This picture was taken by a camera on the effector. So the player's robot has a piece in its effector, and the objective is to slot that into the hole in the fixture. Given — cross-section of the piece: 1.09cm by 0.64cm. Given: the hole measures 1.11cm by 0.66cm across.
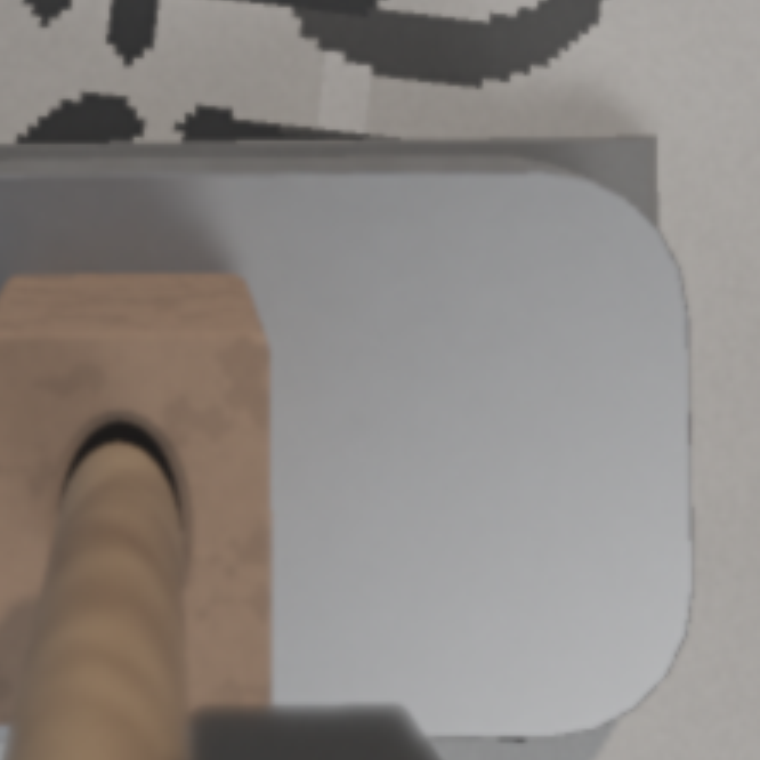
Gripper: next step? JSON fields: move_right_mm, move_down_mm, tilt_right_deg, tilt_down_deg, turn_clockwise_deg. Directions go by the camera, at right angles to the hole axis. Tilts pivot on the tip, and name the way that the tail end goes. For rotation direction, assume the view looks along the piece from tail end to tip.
{"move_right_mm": 0.0, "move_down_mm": 0.0, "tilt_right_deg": 0, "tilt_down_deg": 0, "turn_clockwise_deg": 0}
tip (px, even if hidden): [118, 551]
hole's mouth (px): [120, 527]
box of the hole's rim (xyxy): [57, 422, 182, 632]
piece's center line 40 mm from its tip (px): [103, 717]
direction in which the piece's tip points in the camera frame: [-0.01, 0.09, 1.00]
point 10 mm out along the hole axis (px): [117, 558]
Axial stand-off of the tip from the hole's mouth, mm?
Can't tell exactly when looking along the axis: probably 0 to 13 mm. A look from the side would help.
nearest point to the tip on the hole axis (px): [118, 551]
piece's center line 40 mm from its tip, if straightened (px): [106, 723]
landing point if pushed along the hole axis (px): [120, 527]
